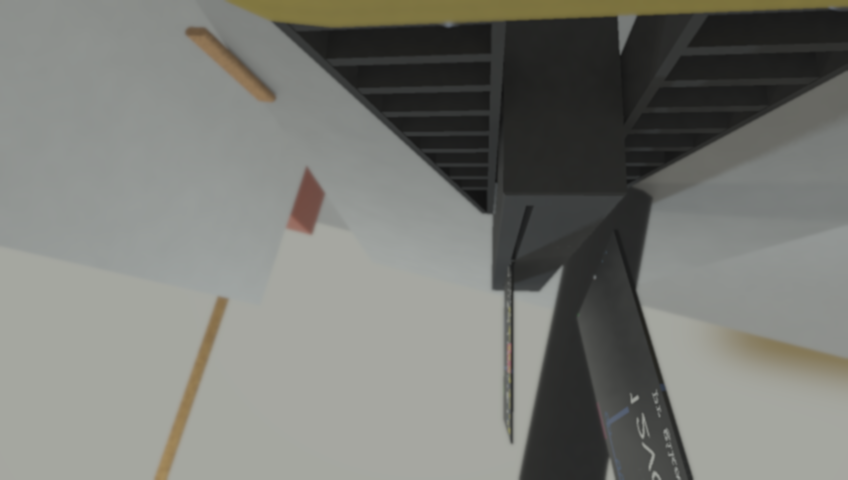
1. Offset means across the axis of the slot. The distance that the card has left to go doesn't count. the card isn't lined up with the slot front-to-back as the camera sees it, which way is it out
back, away from the camera

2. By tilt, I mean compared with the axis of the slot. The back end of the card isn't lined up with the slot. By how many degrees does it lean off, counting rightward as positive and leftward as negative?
+10°

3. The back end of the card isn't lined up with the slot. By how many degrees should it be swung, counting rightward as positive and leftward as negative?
-10°

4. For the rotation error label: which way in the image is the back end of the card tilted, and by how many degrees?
Right, 10°

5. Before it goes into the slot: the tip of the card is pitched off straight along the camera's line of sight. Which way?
Away from the lens

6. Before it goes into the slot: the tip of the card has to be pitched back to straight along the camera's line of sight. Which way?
Toward the lens

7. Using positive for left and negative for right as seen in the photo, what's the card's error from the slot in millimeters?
-17.1 mm

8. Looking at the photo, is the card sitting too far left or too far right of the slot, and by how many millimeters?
Too far right, 17.1 mm

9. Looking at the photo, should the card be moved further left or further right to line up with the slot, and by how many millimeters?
Further left, 17.1 mm
